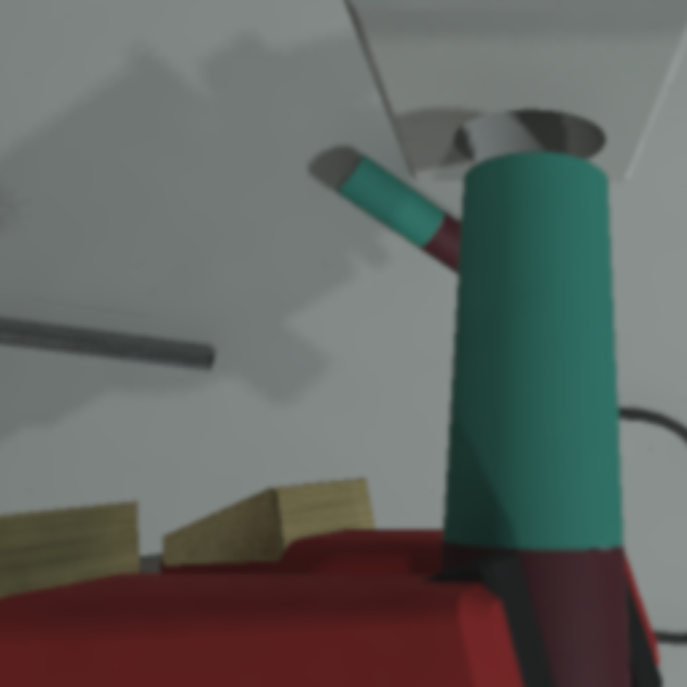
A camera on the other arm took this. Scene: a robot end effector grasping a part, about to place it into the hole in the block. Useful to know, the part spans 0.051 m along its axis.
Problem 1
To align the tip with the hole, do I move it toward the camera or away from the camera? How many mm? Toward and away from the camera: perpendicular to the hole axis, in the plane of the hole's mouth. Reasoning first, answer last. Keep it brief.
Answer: Tip at [535, 179], hole at [529, 142]
Gap along the axis ≈ 6.5 mm
Pushed straight in, it lands at [535, 119]
Its miss has a component of 23.0 px toward the camera
Scale that way ≈ 3.89 px/mm
Offset = 23.0 / 3.89 = 5.9 mm
Answer: away, 5.9 mm
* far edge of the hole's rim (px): [530, 170]
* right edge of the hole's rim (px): [606, 142]
